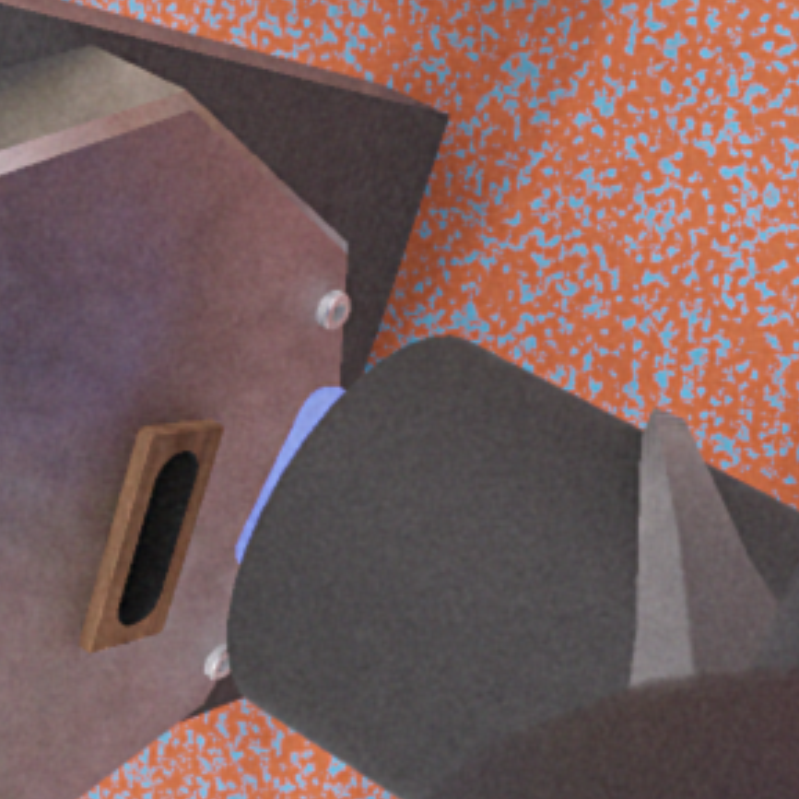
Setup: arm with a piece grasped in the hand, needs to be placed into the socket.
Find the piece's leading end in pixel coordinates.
(286, 476)
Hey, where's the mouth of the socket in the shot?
(157, 539)
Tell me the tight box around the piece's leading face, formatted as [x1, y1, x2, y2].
[236, 387, 335, 562]
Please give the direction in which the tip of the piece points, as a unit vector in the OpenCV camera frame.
[-0.84, -0.46, 0.29]
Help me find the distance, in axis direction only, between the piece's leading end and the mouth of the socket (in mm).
17
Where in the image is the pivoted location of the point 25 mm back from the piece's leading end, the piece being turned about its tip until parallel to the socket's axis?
(432, 560)
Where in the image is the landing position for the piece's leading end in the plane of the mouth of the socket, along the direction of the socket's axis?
(193, 422)
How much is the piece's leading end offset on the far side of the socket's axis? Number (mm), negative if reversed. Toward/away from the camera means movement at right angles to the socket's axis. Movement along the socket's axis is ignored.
-8
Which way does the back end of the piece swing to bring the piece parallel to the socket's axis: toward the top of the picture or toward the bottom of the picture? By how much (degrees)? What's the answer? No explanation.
0.1° up
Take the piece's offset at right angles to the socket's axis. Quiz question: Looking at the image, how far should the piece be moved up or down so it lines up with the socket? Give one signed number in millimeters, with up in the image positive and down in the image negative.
-17 mm
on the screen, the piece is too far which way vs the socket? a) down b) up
b
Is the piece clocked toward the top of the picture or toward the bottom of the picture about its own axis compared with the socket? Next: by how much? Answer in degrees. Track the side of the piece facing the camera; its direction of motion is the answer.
13.6° up
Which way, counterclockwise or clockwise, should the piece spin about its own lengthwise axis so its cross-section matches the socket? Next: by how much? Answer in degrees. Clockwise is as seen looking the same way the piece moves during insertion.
13.6° counterclockwise
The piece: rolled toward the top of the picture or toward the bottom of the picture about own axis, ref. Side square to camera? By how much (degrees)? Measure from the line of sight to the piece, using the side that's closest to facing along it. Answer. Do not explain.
10.4° down
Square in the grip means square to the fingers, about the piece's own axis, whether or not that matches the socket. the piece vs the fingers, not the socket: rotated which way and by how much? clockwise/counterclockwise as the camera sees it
clockwise, 13.6°
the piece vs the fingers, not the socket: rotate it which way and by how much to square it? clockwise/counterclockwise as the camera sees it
counterclockwise, 13.6°
